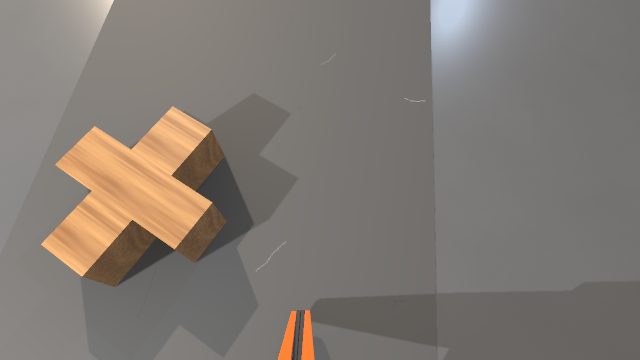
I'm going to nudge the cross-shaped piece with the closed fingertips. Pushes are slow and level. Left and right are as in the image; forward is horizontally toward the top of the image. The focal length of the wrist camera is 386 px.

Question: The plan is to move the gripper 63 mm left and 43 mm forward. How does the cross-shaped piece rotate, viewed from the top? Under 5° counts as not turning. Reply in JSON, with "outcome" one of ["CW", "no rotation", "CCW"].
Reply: {"outcome": "no rotation"}
